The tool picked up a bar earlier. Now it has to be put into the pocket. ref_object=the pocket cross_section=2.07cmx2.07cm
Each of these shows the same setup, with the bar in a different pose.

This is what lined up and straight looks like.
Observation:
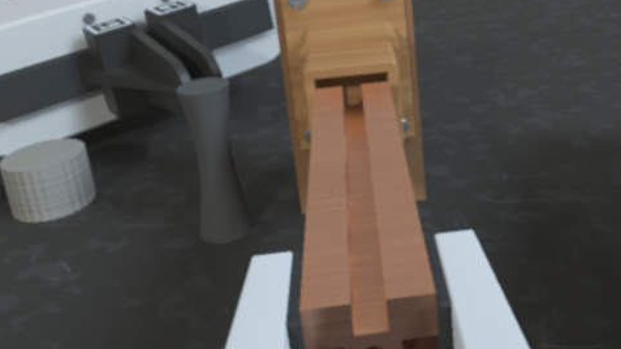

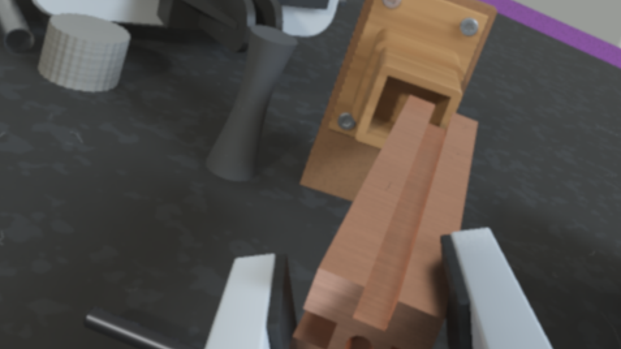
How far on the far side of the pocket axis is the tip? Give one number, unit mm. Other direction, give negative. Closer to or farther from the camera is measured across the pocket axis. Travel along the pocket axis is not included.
-0.7
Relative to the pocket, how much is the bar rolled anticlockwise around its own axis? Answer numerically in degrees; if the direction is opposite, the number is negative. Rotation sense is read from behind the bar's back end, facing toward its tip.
0
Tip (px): (431, 140)

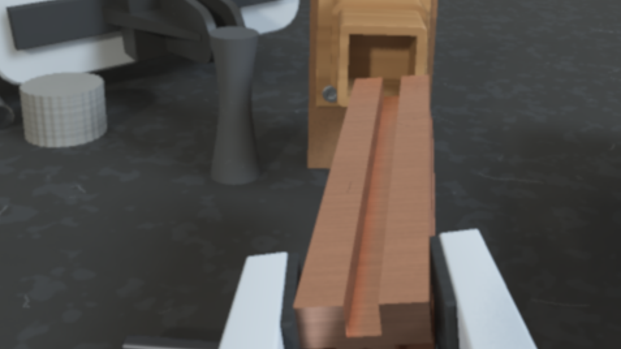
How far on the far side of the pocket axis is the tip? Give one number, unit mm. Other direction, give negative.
4.9
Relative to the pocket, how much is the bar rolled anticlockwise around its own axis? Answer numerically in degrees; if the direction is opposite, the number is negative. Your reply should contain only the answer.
7
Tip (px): (394, 110)

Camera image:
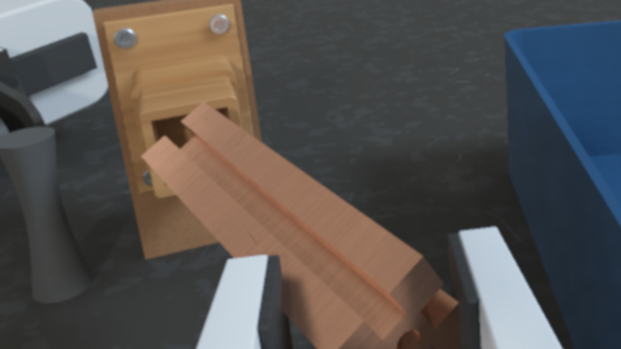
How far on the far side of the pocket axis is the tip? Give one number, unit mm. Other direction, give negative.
-5.2
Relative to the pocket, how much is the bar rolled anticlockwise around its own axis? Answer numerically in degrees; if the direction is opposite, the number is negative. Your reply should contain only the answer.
29
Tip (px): (197, 154)

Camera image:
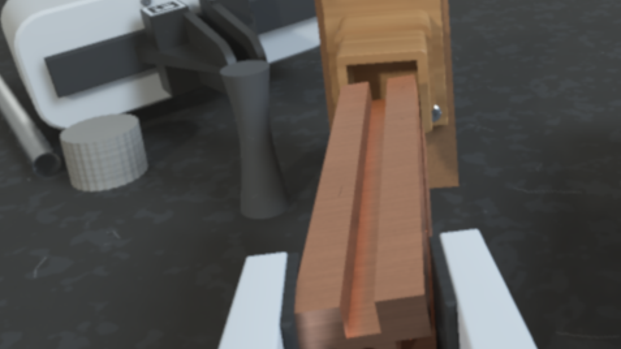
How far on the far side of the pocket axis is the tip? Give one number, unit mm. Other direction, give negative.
-0.1
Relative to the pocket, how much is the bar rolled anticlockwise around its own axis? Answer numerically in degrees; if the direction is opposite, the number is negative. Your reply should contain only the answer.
5
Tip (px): (384, 113)

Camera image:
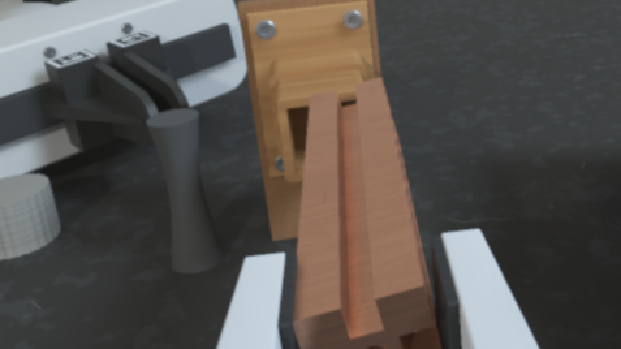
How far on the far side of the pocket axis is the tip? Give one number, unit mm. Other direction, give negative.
-8.2
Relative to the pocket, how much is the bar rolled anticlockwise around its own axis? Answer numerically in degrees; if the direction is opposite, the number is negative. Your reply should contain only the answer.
9
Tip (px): (355, 119)

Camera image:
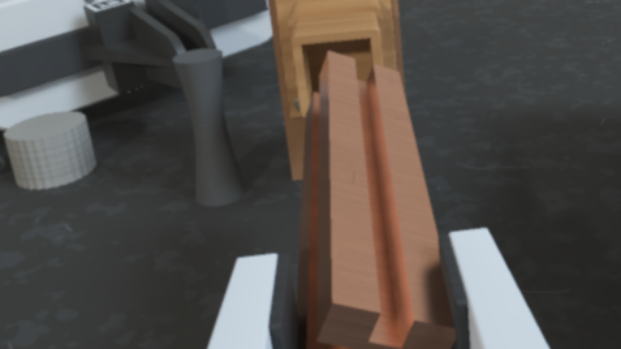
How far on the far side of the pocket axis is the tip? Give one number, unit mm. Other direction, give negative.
-2.0
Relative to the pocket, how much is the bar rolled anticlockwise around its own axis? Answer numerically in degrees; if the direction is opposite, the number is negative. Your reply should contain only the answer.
-24
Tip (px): (352, 93)

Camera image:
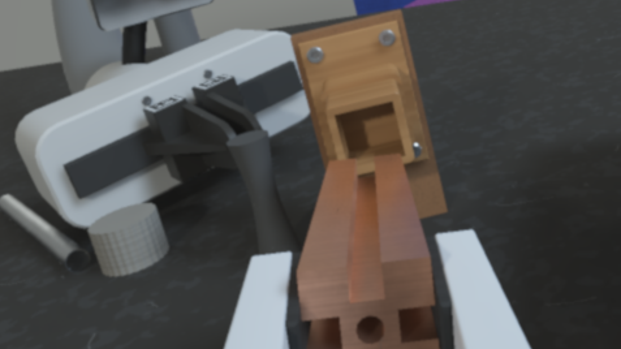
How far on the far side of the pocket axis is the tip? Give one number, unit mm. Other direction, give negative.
0.3
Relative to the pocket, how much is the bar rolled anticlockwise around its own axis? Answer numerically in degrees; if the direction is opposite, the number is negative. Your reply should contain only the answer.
-8
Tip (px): (368, 192)
